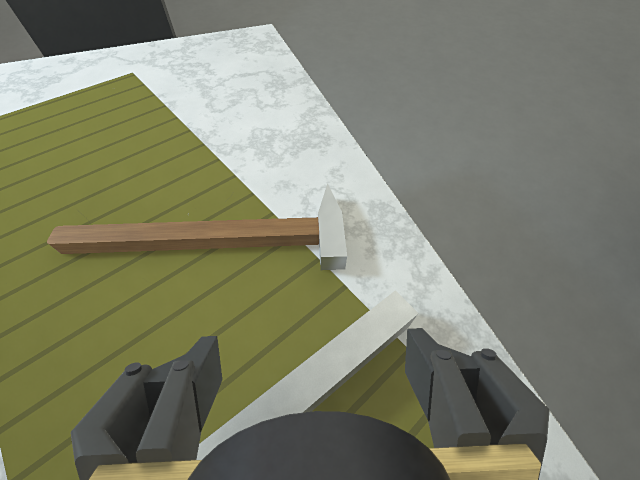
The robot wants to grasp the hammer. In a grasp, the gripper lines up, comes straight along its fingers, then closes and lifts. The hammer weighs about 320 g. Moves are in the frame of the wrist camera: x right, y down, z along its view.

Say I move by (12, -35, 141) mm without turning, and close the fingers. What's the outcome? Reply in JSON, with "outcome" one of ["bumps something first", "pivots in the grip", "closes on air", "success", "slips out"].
{"outcome": "success"}
